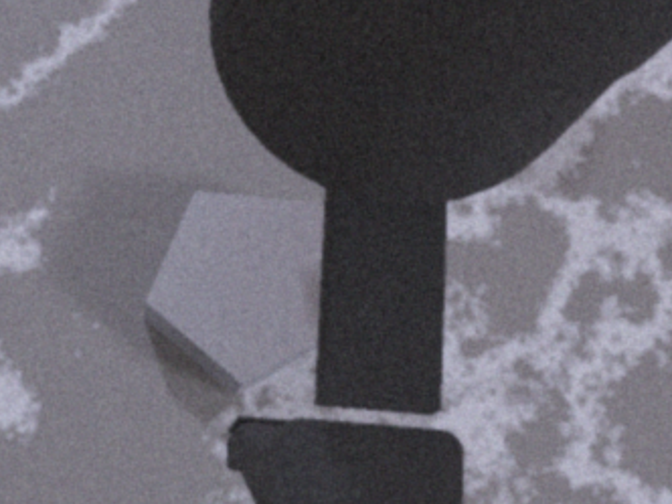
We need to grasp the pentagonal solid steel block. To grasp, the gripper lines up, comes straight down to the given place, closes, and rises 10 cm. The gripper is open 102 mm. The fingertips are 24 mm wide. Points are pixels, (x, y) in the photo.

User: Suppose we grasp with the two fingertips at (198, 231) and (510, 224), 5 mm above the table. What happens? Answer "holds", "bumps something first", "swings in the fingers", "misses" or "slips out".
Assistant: bumps something first
